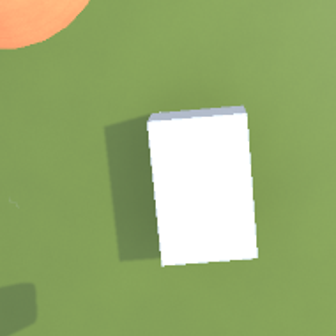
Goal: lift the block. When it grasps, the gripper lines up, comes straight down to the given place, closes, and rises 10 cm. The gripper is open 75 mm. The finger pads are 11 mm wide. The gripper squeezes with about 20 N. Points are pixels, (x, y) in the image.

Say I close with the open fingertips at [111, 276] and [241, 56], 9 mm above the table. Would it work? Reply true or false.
false
